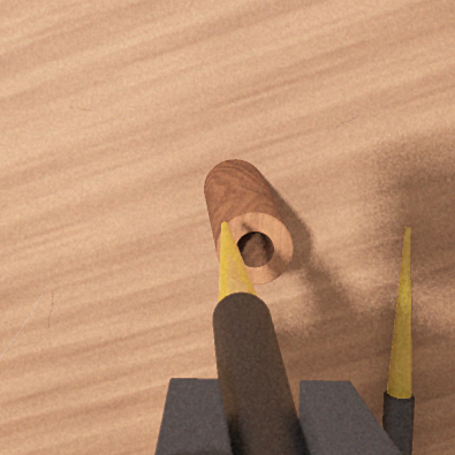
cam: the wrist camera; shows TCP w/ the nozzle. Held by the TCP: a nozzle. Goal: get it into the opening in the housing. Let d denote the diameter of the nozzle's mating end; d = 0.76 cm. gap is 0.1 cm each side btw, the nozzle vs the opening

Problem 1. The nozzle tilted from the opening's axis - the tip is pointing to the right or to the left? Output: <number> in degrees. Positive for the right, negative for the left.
1

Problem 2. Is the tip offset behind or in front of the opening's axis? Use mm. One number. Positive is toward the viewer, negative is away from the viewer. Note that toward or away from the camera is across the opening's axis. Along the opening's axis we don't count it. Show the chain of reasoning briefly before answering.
Tip at [224, 225], opening at [254, 249]
Gap along the axis ≈ 28.6 mm
Pushed straight in, it lands at [215, 190]
Its miss has a component of 66.9 px toward the viewer
Scale that way ≈ 3.84 px/mm
Offset = 66.9 / 3.84 = 17.4 mm
=> 17.4

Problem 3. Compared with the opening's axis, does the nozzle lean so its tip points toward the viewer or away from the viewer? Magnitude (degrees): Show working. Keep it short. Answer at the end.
Tip at [224, 225]
50 mm back along its center line: [239, 307]
If it were straight, that would be at [247, 315]
The difference has a component of 10.0 px toward the viewer
At about 5.72 px/mm, that's 10.0 / 5.72 = 1.7 mm
Its rear end leans asin(1.7 / 50) = 2° that way, so its tip points away from the viewer
=> 2 degrees away

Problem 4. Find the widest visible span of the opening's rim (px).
38

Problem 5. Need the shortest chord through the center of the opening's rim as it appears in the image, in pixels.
36

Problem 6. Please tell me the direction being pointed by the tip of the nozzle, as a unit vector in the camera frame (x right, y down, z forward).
[0.11, -0.15, 0.98]

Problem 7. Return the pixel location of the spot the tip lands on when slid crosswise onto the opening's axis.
[268, 291]

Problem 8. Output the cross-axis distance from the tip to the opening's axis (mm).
18.1

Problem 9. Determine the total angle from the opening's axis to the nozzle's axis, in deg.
2
